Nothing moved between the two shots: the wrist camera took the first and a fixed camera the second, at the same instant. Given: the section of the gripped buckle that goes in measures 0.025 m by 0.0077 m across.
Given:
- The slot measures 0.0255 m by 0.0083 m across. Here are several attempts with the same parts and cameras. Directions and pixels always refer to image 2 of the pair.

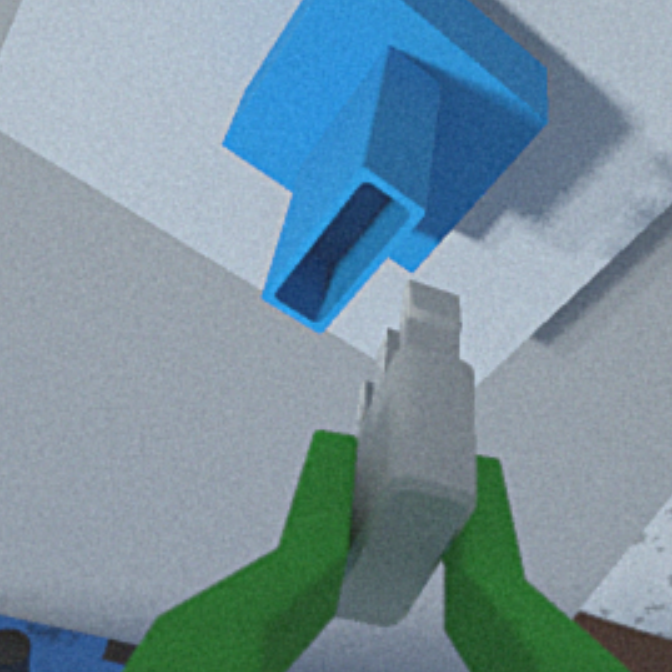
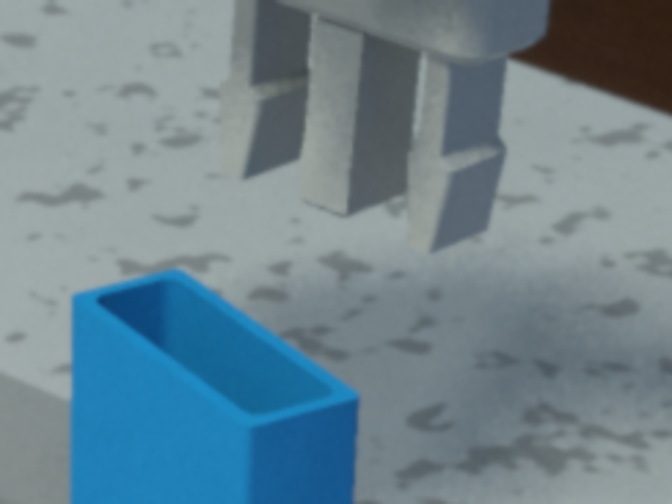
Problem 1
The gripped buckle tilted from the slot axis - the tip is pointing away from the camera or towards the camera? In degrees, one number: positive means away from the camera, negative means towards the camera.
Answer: -2
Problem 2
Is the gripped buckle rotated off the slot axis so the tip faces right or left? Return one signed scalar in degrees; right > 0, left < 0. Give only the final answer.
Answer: -2
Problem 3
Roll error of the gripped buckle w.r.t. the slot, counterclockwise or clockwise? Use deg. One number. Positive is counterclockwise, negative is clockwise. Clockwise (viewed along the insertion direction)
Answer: 16
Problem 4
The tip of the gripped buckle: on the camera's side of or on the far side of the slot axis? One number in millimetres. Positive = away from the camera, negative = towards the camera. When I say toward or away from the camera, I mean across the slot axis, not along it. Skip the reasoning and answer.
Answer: 7.2
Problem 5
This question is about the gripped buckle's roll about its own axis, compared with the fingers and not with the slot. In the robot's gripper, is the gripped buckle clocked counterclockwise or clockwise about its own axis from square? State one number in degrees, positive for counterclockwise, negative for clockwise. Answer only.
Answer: -9

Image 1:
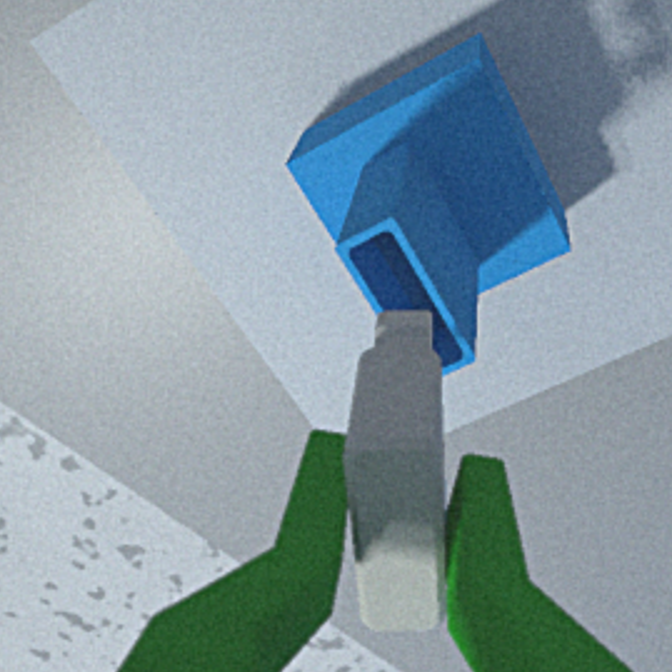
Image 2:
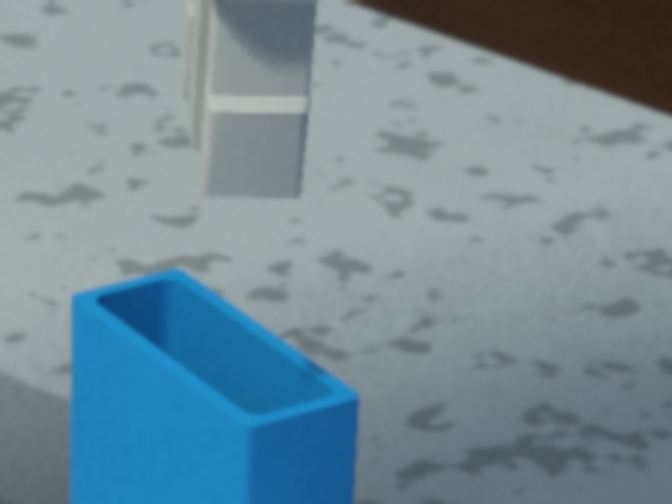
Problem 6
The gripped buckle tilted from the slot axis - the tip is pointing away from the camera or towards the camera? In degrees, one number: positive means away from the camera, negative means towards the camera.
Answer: -1
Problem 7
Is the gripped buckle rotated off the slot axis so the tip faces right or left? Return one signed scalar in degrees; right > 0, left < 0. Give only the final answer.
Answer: -2
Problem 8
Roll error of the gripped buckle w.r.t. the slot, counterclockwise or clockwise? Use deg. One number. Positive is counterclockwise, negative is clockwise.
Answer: -27
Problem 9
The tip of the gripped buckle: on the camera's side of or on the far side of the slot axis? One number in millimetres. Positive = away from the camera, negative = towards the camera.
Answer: -2.8
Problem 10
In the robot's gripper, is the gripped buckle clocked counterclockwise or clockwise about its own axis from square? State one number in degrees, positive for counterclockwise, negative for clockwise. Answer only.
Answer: 13

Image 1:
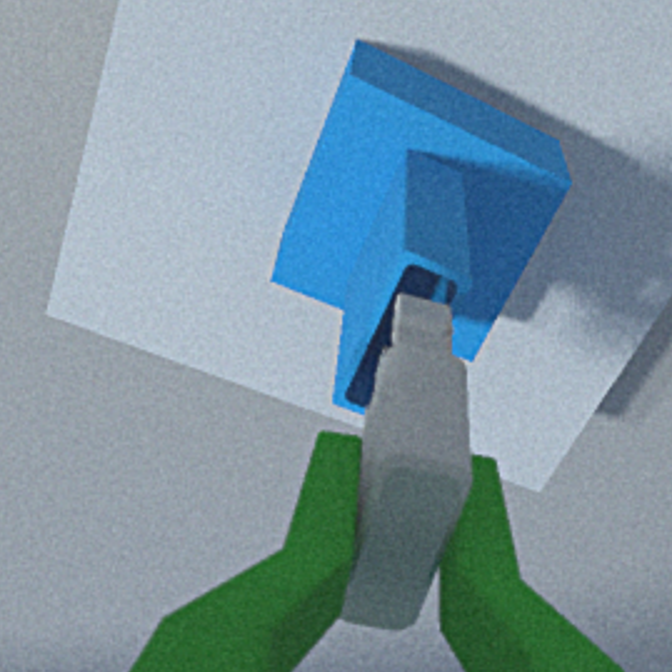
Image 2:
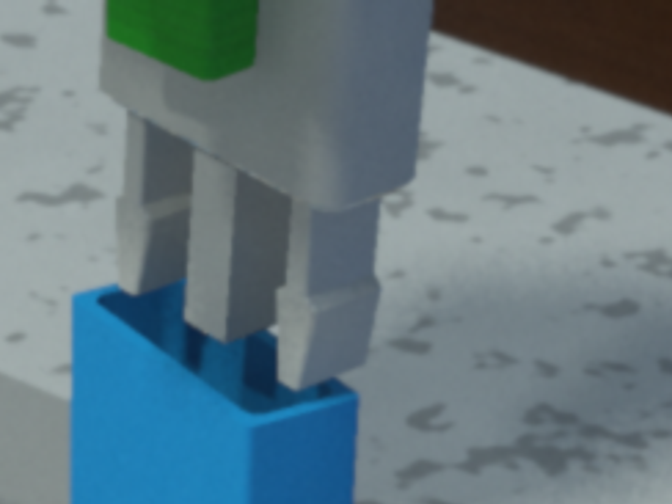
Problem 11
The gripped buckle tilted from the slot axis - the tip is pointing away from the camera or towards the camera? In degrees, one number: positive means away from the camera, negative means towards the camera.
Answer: 2
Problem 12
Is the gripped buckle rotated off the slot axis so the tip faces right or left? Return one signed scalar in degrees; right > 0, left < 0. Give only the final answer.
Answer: -2
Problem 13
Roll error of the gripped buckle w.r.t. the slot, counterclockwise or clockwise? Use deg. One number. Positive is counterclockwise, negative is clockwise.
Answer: 9
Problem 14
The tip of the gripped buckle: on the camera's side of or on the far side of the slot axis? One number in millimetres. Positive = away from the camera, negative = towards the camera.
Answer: -0.3
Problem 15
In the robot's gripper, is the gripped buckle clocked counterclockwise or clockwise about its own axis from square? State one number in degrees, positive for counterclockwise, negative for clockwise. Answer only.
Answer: -4

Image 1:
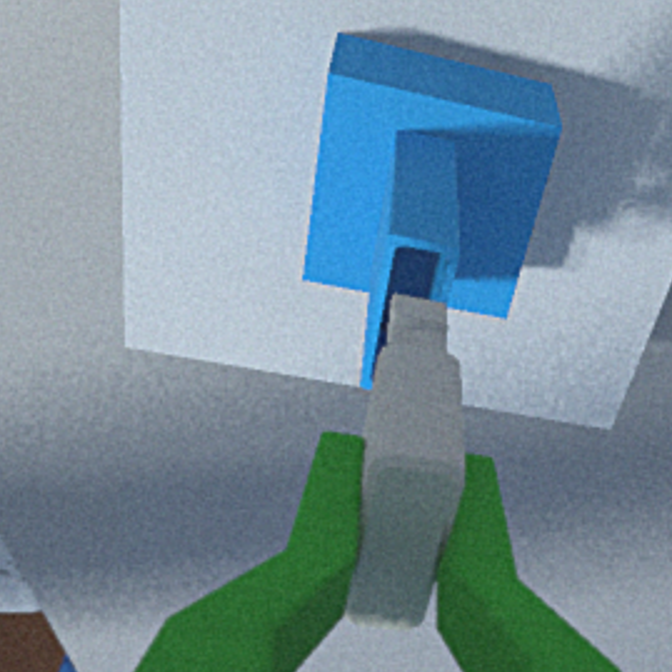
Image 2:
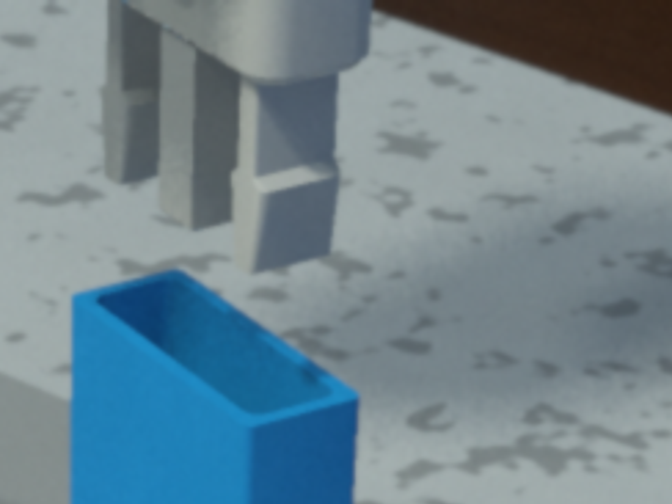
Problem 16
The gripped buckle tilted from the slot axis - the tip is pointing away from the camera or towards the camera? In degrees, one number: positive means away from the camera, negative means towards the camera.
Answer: 0
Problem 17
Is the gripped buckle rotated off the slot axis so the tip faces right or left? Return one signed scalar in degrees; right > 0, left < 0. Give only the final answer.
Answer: 0
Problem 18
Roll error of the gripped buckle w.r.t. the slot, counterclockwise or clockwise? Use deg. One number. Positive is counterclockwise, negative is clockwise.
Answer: 0
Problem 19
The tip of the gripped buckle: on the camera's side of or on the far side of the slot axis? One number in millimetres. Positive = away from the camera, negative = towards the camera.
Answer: 0.0
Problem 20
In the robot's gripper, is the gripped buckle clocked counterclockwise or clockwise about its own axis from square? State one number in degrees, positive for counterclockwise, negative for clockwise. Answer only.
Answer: 0

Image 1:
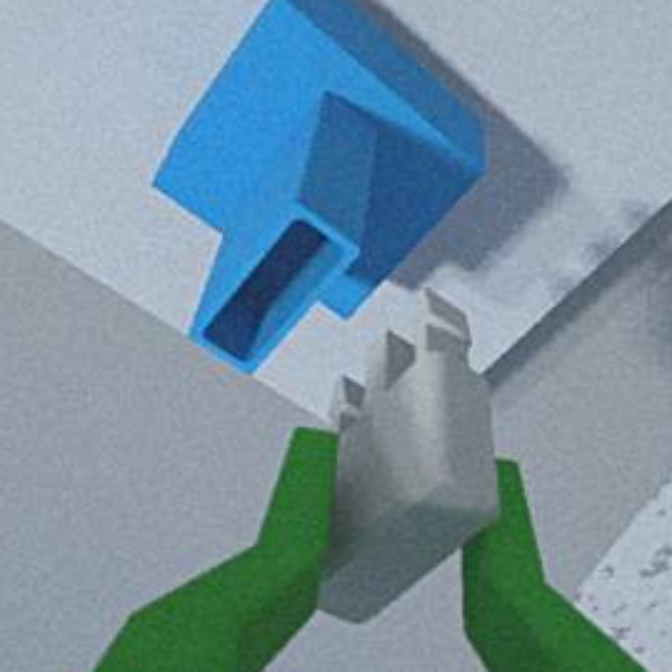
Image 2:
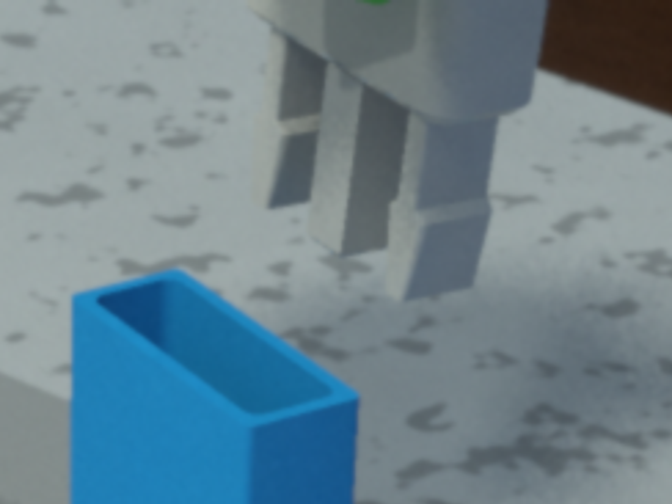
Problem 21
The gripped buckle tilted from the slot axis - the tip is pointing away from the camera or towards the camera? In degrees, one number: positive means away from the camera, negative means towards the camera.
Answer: -1
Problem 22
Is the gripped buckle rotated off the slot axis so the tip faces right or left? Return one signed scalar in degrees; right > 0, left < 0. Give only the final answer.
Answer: -4
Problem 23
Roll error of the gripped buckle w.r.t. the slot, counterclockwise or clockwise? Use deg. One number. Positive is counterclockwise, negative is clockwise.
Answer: 1
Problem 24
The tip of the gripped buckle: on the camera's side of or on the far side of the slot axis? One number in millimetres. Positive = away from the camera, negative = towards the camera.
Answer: 15.1
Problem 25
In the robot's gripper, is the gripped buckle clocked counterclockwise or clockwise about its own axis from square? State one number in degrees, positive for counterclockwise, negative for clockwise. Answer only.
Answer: -27

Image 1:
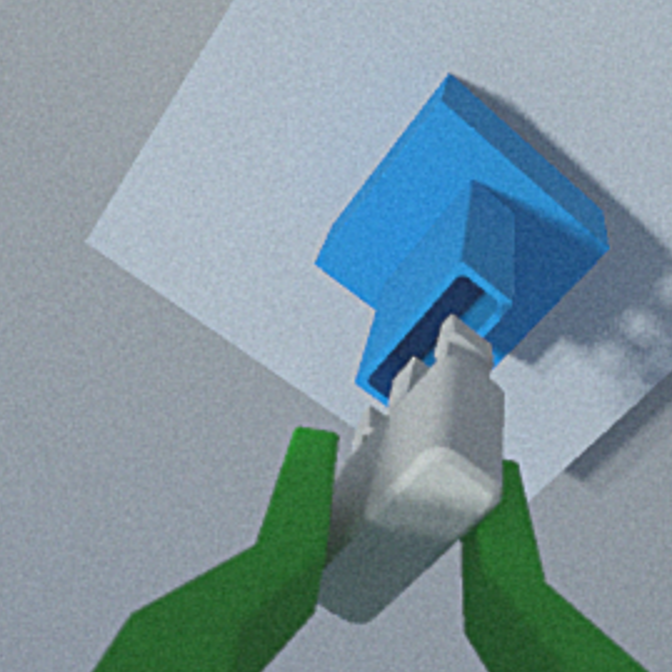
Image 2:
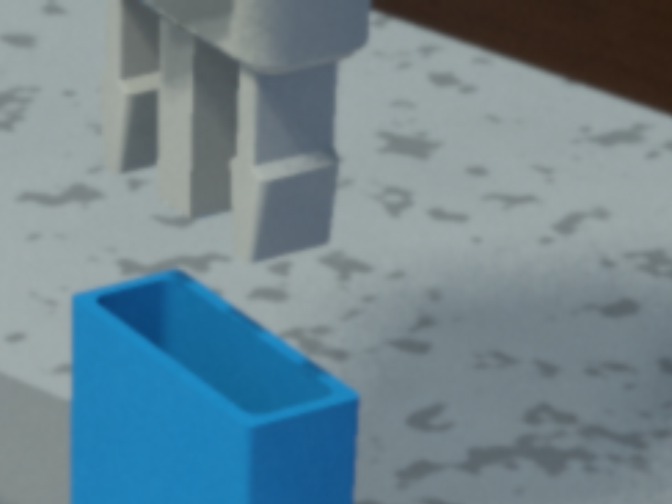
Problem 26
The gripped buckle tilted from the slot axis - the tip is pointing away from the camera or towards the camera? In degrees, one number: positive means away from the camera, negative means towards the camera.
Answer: 0
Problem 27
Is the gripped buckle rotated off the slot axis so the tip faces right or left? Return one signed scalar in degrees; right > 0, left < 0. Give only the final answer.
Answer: 0
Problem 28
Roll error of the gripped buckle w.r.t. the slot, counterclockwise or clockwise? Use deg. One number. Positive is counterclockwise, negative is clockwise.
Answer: 0
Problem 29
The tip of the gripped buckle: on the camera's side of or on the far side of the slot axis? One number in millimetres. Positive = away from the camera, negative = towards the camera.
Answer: 0.2
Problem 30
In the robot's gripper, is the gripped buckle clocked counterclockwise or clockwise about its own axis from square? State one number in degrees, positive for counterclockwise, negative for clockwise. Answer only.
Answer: -27
